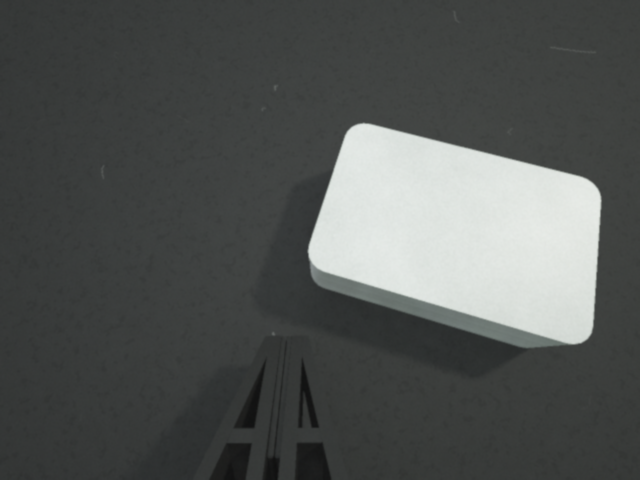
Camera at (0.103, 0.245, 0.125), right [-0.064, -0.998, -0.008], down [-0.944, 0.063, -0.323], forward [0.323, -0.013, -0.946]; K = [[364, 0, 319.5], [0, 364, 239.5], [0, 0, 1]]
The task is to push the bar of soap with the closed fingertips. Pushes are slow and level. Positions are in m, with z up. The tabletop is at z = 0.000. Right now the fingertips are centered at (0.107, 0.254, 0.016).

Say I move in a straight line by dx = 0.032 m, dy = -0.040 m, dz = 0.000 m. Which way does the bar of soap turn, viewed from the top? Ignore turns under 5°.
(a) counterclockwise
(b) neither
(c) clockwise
c

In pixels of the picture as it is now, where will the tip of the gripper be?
(411, 240)

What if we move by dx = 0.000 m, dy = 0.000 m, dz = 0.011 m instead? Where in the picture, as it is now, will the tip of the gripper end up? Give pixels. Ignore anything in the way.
(284, 351)
